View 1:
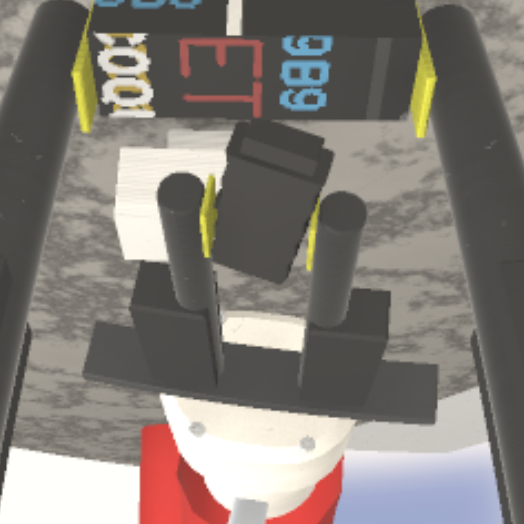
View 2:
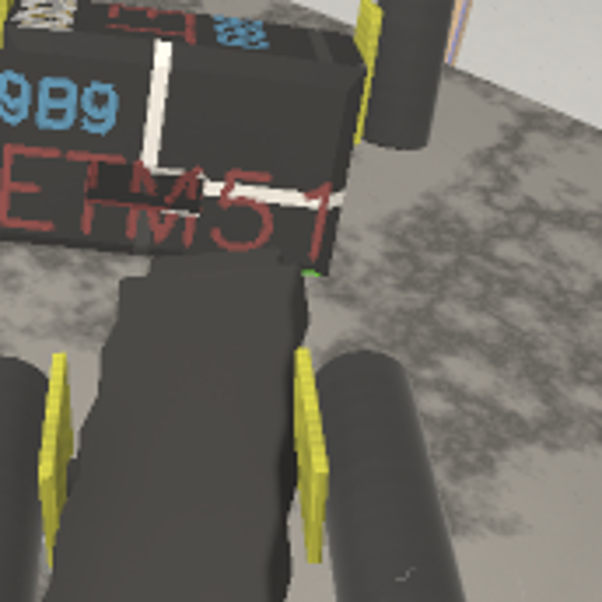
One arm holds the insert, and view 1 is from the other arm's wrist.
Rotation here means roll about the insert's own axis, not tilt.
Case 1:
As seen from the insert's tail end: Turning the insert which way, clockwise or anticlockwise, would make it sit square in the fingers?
Clockwise
